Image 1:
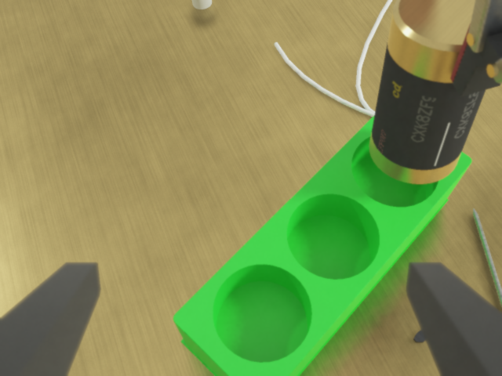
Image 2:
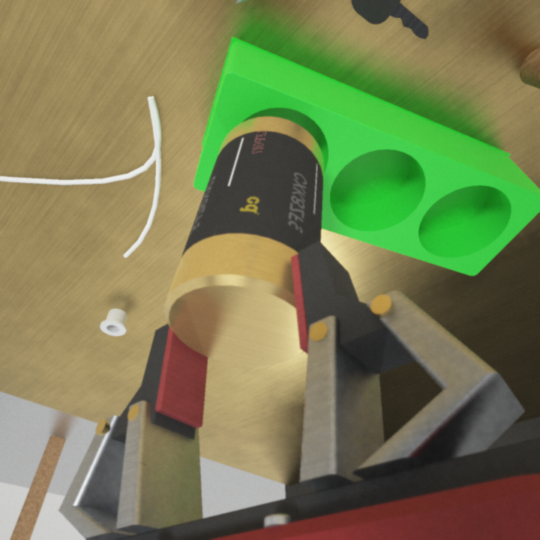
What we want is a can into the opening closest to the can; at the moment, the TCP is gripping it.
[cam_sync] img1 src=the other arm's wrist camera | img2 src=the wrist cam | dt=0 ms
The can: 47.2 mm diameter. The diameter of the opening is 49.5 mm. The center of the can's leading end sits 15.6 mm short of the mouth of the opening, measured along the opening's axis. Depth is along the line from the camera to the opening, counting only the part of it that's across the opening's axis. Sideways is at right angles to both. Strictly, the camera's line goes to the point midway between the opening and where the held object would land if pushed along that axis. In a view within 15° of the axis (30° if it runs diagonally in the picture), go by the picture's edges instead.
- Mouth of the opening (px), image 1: (395,168)
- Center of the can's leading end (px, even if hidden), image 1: (412,151)
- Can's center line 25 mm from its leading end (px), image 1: (421,119)
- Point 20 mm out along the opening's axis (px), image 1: (403,149)
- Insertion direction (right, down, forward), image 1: [0.01, 0.48, 0.88]
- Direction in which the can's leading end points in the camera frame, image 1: [0.06, 0.60, 0.80]
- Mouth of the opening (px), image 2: (277,158)
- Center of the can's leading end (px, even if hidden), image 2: (271,164)
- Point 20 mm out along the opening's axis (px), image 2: (279,179)
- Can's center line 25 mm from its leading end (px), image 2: (264,198)
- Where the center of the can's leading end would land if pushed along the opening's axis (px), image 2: (270,148)
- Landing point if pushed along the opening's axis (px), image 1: (405,166)

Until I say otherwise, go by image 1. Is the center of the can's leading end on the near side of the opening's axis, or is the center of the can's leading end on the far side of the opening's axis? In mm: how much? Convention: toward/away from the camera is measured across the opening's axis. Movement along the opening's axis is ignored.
Far side, 4.0 mm

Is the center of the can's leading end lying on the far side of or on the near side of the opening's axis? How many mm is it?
Far side, 4.0 mm

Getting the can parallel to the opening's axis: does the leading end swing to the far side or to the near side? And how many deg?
Far side, 6 degrees

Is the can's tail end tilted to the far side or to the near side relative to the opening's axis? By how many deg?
Far side, 6 degrees

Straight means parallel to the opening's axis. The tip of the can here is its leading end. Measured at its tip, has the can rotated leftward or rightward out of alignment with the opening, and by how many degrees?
Rightward, 6°

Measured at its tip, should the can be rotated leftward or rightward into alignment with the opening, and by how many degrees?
Leftward, 6°

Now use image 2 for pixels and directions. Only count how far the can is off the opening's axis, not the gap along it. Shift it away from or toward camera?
Away

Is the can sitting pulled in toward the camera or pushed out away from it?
Pulled in toward the camera, 5.4 mm.
